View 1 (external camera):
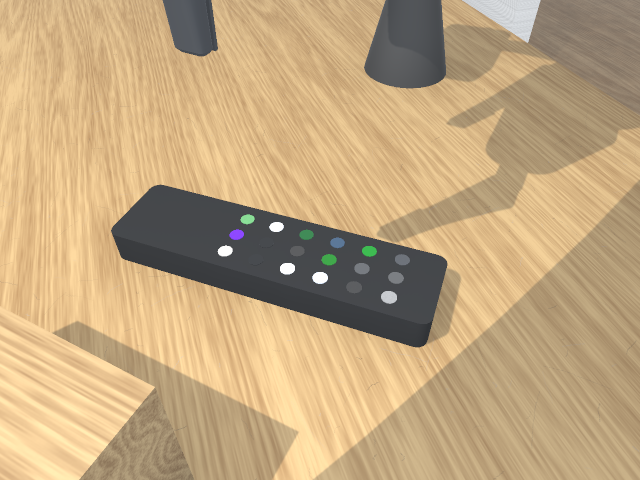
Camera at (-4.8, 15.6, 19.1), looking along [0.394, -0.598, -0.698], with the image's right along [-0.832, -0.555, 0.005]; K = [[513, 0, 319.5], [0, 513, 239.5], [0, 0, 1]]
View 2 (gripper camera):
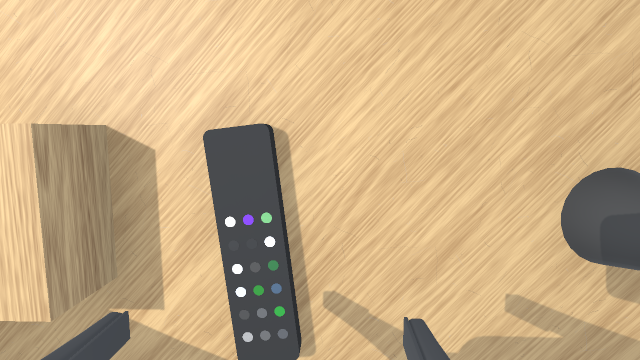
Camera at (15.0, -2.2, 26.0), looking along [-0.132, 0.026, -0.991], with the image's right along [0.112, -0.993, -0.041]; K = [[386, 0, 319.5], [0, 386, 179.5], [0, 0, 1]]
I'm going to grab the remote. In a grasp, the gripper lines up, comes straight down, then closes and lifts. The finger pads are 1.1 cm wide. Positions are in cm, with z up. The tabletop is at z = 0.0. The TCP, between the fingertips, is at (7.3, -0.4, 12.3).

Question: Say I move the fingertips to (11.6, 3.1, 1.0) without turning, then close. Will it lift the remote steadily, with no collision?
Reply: Yes.

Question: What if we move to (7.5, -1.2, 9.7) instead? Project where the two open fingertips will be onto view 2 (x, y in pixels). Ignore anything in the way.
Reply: (178, 293) and (411, 298)

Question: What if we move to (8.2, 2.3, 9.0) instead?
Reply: (112, 265) and (335, 268)

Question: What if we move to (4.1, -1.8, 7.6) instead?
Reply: (202, 341) and (405, 346)
